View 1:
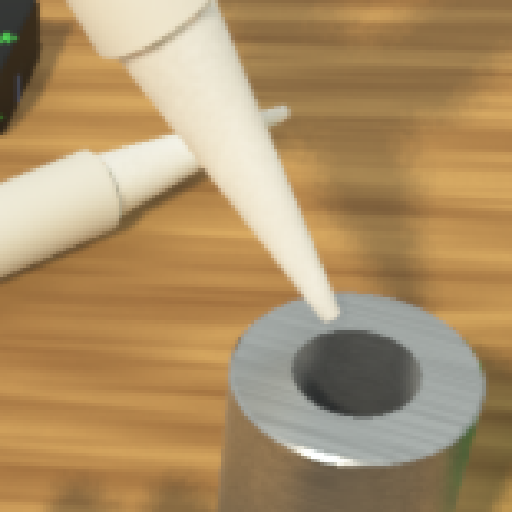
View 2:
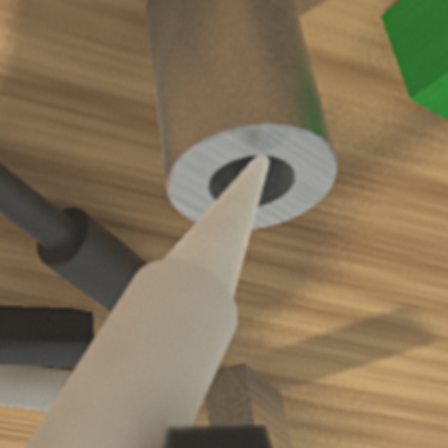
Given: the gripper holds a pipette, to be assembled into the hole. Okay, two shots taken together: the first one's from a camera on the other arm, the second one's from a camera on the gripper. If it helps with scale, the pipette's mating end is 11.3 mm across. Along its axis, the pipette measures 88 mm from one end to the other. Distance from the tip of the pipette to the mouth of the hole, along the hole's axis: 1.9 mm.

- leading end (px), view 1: (330, 315)
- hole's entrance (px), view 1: (356, 372)
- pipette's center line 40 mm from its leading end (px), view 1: (158, 14)
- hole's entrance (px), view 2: (251, 182)
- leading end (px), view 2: (261, 161)
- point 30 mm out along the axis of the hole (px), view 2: (282, 342)
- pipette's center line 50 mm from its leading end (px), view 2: (155, 355)
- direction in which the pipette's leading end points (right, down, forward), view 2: [0.44, -0.49, 0.75]
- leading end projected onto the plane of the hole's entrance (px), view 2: (260, 152)
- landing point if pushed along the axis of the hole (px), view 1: (328, 327)

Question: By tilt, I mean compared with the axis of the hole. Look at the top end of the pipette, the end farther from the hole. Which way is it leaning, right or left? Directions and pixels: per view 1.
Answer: Left

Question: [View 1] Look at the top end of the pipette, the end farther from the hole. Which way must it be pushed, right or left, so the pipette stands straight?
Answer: Right

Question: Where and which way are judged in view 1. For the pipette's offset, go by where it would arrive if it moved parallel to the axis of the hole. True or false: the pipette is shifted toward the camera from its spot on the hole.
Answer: False

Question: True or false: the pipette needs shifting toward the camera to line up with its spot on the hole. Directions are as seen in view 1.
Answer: True

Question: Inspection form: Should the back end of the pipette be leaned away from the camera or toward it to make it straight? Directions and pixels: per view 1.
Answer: The back end should be leaned 4° toward the camera.

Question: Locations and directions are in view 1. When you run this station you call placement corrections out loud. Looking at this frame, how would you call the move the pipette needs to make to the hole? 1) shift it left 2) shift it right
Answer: 2

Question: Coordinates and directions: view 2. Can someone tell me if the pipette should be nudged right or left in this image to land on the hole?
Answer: It should be nudged left.
